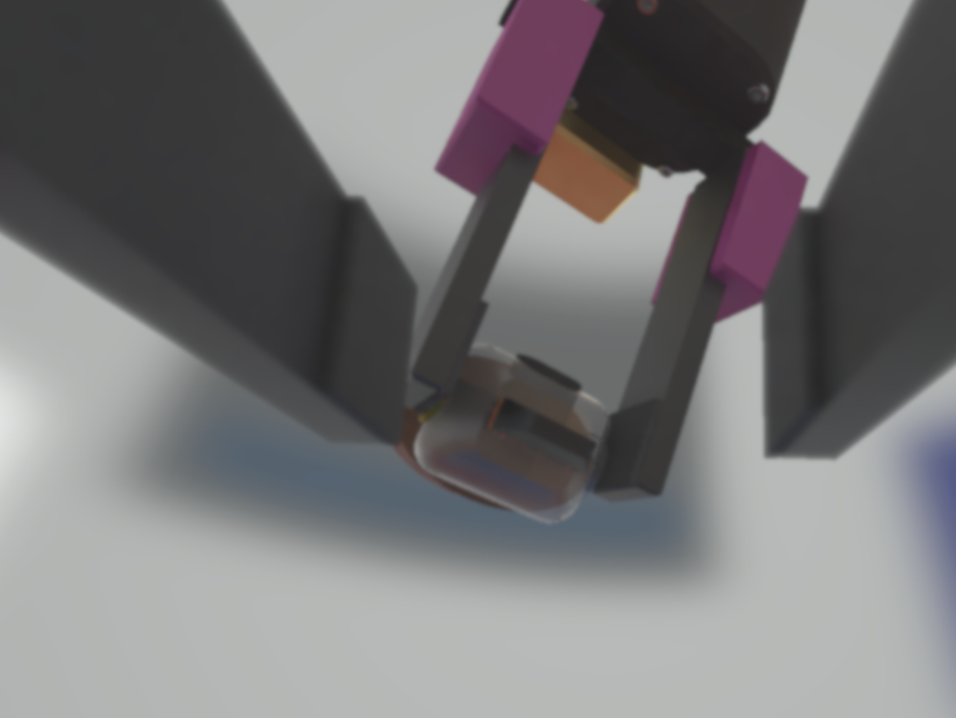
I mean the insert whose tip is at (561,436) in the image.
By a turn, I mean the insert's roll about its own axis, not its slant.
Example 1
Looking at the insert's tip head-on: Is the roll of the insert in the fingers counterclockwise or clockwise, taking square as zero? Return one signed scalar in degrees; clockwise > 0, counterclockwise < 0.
0
